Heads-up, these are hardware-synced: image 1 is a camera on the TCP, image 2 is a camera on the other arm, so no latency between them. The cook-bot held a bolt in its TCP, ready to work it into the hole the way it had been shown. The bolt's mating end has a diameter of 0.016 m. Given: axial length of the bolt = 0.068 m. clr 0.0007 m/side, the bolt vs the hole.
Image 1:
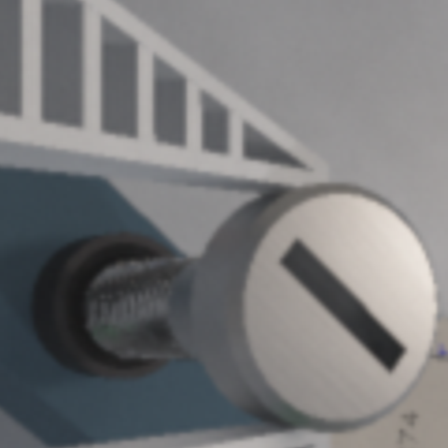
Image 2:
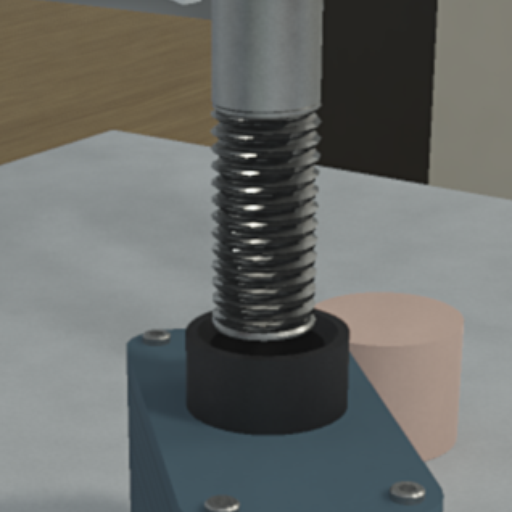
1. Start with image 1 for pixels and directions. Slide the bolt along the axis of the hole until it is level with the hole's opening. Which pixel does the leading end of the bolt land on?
(125, 309)
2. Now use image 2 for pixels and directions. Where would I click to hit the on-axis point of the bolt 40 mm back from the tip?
(266, 61)
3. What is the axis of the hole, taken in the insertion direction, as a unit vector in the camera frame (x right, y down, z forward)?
[0.04, 0.91, 0.41]
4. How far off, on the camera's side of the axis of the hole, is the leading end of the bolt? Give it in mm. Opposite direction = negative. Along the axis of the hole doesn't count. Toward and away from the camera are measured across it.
0
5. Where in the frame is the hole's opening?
(267, 330)
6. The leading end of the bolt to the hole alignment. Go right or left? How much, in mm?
right, 1 mm
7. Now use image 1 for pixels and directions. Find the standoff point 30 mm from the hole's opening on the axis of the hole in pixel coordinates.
(203, 304)
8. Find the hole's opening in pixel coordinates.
(126, 305)
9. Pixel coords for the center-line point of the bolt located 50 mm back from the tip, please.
(271, 307)
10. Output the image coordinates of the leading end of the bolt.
(127, 309)
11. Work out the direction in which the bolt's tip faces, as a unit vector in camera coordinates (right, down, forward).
[-0.56, 0.04, 0.83]
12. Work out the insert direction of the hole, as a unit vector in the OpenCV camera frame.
[-0.56, 0.04, 0.83]
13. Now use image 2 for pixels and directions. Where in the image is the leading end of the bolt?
(263, 324)
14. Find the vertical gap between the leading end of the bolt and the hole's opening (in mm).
1 mm
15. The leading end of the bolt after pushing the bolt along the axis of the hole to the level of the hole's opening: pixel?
(263, 331)
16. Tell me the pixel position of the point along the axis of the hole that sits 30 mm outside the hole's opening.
(269, 136)
